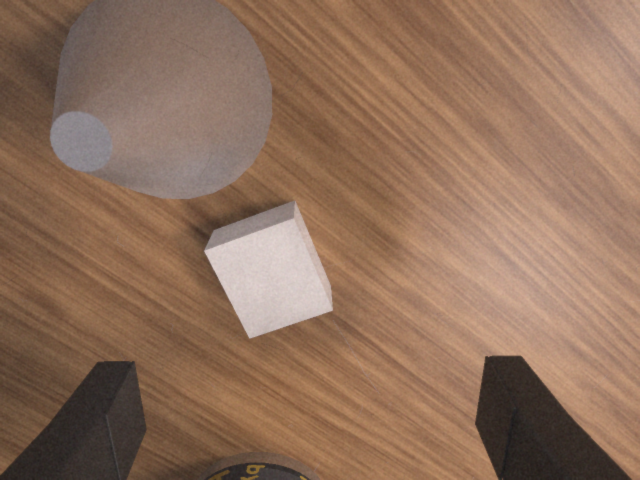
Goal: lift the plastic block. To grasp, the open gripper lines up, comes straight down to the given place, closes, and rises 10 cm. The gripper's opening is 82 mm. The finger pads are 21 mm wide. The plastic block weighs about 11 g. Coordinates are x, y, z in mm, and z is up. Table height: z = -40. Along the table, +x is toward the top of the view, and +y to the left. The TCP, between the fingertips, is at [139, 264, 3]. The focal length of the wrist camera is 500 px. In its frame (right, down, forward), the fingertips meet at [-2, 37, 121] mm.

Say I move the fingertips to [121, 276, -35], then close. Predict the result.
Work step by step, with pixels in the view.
Open fingertips: [146, 364] and [398, 360]
Their height above the table: 5 mm
Way in: clear.
Between the pads: nothing. They close 6 mm to the side of it.
Answer: The fingers miss it, and close on air.
